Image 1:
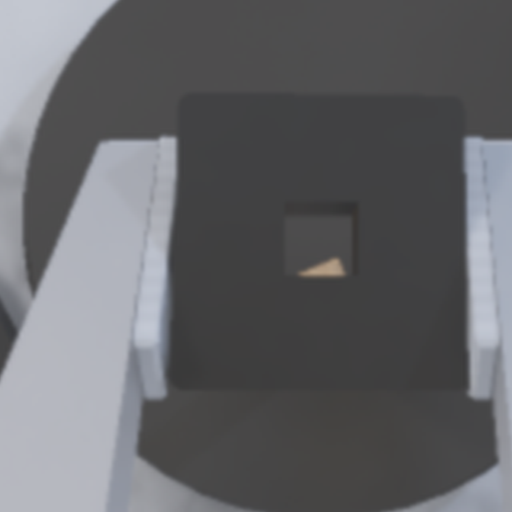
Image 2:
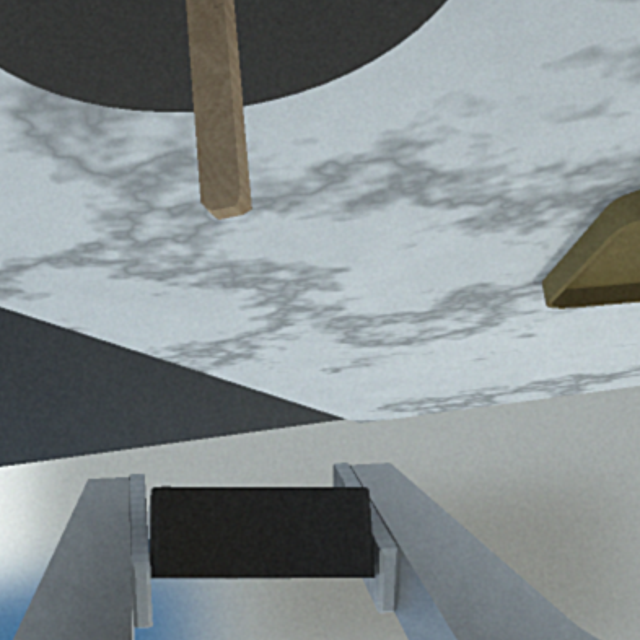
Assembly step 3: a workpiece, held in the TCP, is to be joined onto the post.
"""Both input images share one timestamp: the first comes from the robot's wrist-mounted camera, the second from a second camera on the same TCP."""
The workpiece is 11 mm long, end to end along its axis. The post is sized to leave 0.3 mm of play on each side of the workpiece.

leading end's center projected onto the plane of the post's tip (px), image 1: [325, 287]
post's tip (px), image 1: [324, 288]
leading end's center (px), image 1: [317, 250]
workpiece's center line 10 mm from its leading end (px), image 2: [250, 570]

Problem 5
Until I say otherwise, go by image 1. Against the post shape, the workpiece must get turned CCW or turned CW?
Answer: CCW

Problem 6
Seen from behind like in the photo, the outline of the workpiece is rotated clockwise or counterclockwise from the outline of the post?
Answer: clockwise

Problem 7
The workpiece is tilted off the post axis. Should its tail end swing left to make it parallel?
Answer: yes

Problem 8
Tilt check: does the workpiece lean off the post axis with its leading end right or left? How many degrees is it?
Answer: left, 3°
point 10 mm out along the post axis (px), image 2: [232, 274]
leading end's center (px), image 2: [249, 496]

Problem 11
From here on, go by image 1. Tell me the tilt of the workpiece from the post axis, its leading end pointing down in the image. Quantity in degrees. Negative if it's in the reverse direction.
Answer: -1
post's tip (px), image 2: [227, 213]
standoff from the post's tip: 43.0 mm
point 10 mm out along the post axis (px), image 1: [323, 281]
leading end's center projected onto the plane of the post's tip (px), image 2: [226, 213]

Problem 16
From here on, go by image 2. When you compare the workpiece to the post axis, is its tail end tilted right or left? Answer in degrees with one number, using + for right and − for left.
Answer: -3

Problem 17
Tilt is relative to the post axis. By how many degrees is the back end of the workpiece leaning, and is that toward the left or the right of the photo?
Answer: 3°, toward the left.
